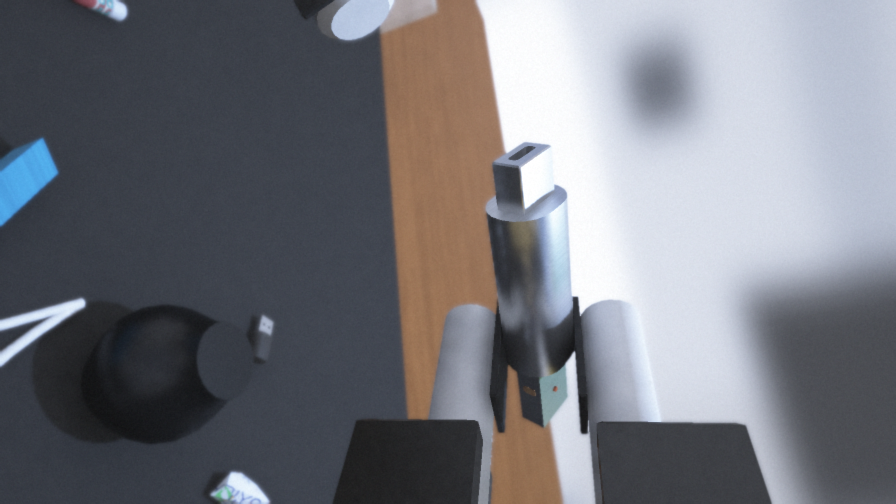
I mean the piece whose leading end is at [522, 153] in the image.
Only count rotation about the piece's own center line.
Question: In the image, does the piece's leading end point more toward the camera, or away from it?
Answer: Toward
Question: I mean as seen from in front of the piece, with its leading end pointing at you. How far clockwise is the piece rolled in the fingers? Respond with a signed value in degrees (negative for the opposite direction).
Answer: +31
